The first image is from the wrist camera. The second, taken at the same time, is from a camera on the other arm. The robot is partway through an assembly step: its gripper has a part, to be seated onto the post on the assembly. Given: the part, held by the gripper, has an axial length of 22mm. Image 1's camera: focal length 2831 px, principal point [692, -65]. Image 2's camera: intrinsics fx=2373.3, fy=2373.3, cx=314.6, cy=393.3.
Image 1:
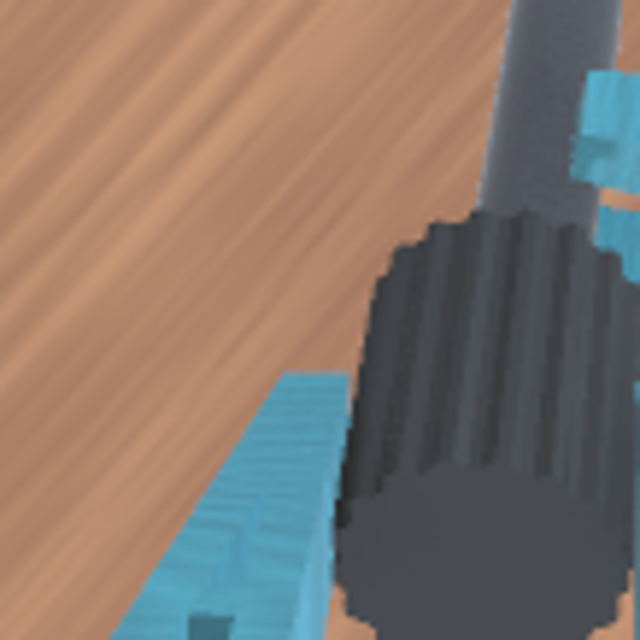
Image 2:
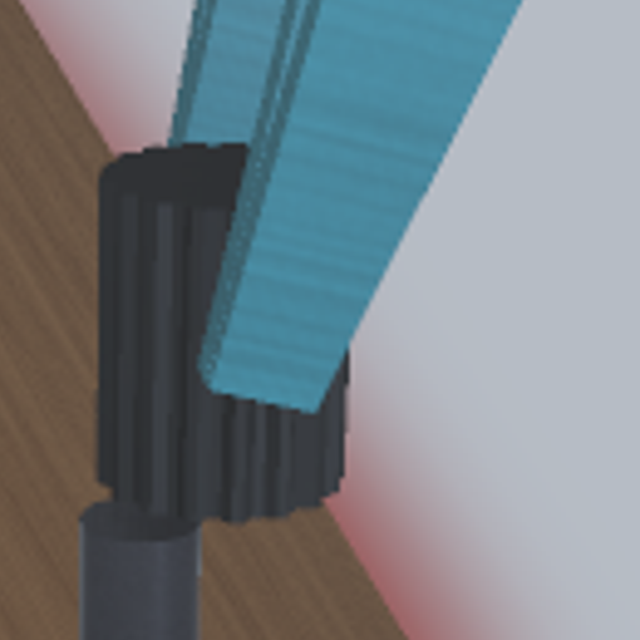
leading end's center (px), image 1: [509, 314]
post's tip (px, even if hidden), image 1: [517, 350]
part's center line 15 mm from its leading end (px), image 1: [488, 486]
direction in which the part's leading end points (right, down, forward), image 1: [0.03, -0.56, 0.83]
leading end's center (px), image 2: [219, 473]
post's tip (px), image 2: [140, 518]
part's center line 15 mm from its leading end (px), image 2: [226, 269]
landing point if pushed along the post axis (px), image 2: [218, 512]
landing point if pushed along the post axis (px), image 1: [513, 284]
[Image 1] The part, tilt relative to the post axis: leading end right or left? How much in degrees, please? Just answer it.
1° left
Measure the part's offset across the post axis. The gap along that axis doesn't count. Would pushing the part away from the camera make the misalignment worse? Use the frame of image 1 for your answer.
No
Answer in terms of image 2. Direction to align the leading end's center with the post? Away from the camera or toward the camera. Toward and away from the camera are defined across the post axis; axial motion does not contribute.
toward
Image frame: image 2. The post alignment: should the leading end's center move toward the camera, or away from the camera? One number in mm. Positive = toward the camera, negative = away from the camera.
1
